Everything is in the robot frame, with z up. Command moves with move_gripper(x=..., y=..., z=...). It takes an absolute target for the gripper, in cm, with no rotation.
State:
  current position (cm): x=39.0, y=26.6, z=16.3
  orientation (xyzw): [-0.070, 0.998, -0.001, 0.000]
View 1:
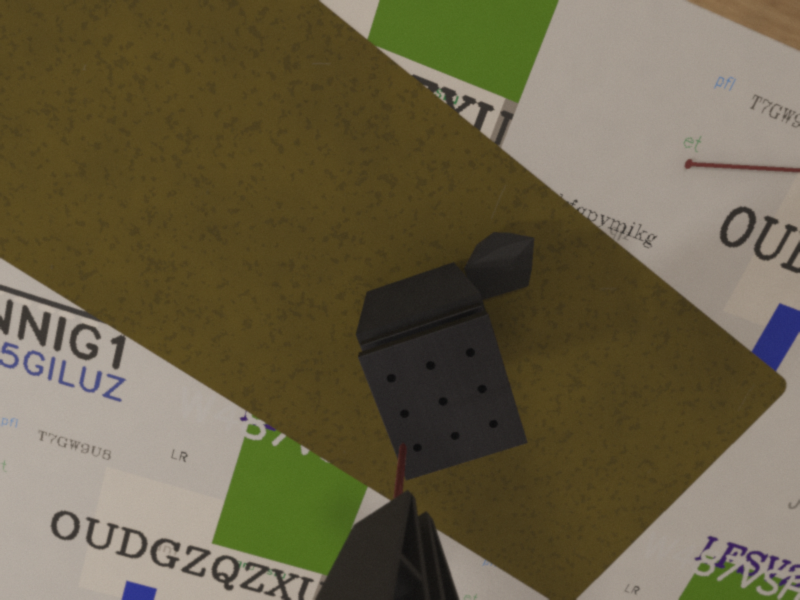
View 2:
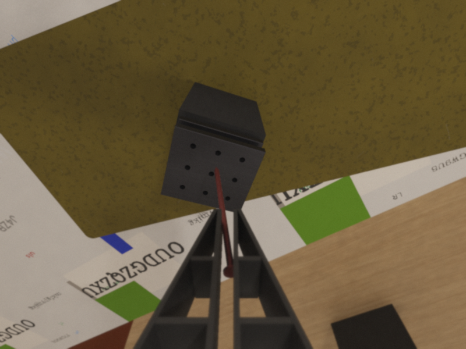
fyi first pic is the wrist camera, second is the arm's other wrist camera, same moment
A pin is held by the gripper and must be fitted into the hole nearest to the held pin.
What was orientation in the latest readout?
[-0.070, 0.998, -0.001, 0.000]
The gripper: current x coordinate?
39.0
